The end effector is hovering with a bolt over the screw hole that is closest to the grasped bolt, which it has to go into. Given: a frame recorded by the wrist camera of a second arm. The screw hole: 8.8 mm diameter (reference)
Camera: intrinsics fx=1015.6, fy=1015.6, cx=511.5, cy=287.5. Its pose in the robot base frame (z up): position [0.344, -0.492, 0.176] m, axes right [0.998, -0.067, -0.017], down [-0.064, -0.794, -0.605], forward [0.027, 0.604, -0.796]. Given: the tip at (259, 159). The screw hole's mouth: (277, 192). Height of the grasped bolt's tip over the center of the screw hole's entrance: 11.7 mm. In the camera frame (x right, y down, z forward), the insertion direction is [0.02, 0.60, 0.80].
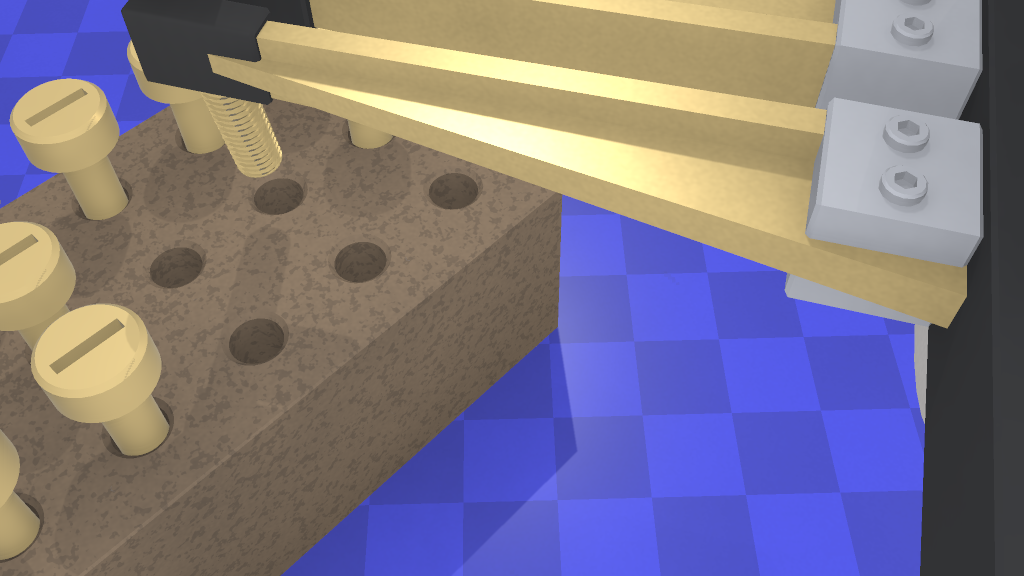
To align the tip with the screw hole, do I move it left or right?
right
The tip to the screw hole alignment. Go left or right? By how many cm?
0.13 cm right
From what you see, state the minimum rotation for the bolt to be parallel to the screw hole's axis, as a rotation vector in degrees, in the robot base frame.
[-8, 3, 0]
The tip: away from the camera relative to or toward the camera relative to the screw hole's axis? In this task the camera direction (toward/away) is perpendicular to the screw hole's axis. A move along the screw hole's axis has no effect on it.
toward
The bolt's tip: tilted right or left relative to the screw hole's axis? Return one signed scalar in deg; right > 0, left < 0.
5
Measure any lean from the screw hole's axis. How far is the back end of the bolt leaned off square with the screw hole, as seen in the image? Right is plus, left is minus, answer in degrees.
-5°
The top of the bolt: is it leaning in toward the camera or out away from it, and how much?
In toward the camera, 6 degrees
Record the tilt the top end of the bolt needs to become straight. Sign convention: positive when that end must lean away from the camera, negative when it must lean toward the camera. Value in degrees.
6°
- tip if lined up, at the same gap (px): (263, 145)
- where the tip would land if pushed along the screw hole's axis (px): (274, 206)
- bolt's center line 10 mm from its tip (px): (242, 121)
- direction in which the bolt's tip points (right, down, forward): [0.06, 0.49, 0.87]
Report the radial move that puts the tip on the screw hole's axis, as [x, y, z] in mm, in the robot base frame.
[0.4, 3.3, 0.0]
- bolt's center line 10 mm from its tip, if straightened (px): (246, 115)
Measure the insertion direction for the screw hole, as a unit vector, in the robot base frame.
[0.00, 0.00, -1.00]
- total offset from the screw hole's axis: 0.33 cm
